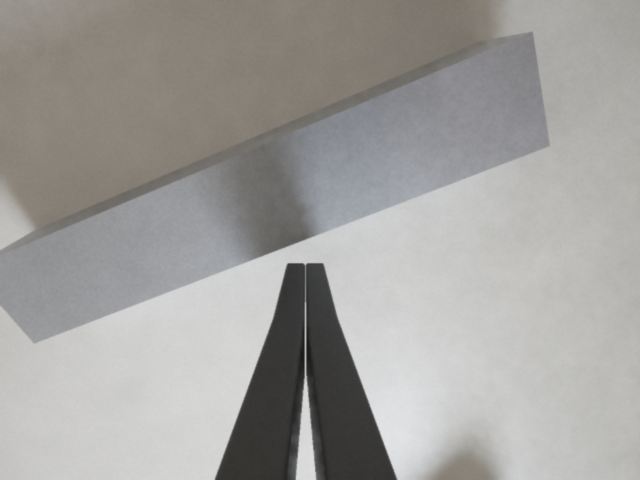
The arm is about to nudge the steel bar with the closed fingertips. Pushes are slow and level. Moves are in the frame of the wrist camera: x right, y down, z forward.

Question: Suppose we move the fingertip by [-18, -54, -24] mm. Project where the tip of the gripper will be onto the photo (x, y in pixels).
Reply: [224, 76]

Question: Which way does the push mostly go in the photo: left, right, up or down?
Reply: up

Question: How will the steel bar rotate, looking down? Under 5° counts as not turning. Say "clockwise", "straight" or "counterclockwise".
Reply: counterclockwise
